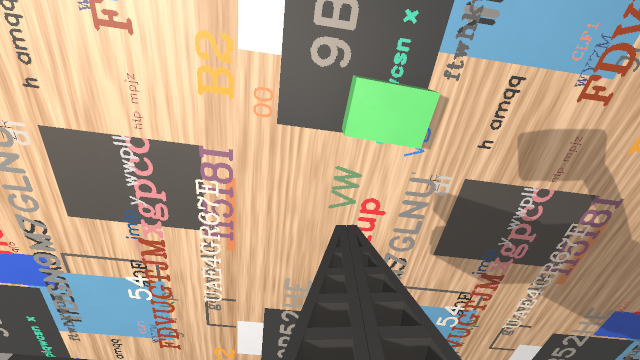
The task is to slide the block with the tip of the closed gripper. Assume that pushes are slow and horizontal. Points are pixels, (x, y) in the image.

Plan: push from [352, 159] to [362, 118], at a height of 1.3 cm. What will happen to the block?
It slides, and turns clockwise by about 25° (seen from above).
